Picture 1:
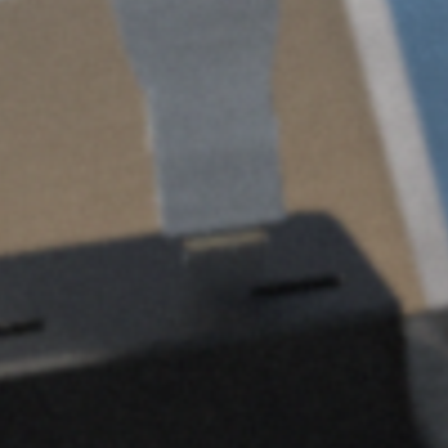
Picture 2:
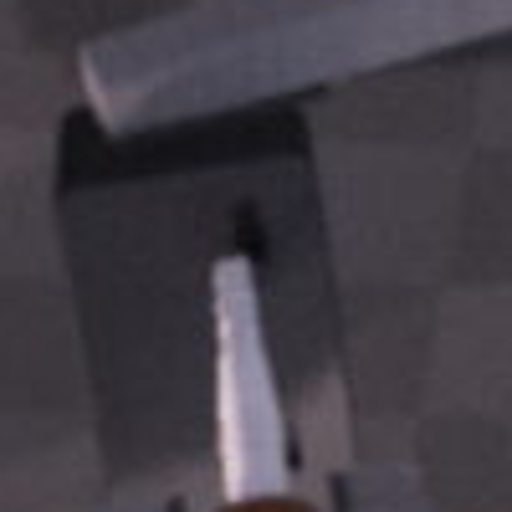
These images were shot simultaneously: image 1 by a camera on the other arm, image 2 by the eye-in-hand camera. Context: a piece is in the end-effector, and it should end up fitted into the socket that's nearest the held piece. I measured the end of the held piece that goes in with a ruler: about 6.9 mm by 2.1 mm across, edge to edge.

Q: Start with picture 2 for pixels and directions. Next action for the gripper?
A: Shift the piece 2.4 mm to the right and 5.4 mm nearer to the camera. Then push it straight in.
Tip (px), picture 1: (229, 276)
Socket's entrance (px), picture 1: (296, 286)
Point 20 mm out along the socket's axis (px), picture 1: (271, 59)
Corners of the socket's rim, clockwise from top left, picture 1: (247, 287), (337, 274), (345, 286), (254, 299)
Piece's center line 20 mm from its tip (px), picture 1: (203, 51)
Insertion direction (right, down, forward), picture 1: [0.13, 0.98, 0.15]
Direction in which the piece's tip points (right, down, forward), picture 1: [0.13, 0.98, 0.15]
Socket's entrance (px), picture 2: (250, 232)
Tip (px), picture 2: (234, 284)
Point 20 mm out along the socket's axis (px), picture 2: (262, 321)
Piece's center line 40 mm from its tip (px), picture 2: (257, 489)
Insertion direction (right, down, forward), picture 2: [-0.11, -0.31, 0.94]
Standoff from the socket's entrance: 0.8 mm
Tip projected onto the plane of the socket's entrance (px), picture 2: (234, 281)
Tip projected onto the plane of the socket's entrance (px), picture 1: (230, 285)
